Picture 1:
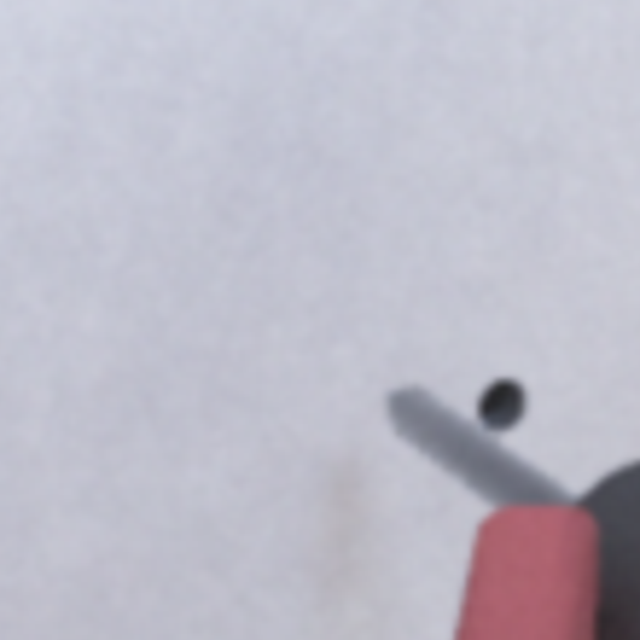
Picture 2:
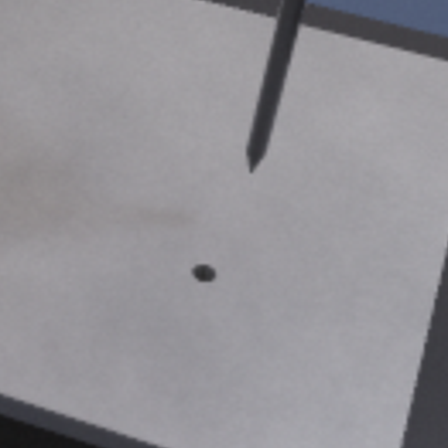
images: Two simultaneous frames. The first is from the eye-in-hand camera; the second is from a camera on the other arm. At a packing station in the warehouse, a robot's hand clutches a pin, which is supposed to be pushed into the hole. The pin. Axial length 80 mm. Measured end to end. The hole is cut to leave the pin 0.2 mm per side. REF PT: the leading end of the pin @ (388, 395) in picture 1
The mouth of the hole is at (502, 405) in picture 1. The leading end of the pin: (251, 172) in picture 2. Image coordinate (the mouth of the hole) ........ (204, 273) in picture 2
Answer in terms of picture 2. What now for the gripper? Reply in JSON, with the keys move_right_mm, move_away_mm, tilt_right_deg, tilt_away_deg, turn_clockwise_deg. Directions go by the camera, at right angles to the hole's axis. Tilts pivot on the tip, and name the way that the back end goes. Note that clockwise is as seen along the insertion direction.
{"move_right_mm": -2.3, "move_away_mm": -8.0, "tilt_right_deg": 0, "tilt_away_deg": 4, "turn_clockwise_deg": 0}
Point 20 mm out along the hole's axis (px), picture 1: (638, 519)
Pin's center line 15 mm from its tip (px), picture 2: (278, 63)
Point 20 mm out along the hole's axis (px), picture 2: (236, 128)
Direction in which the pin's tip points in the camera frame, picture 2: [-0.01, 0.61, 0.79]
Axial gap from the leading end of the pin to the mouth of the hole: 8.1 mm
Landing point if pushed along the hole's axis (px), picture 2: (237, 226)
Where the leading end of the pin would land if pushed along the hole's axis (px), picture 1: (347, 355)
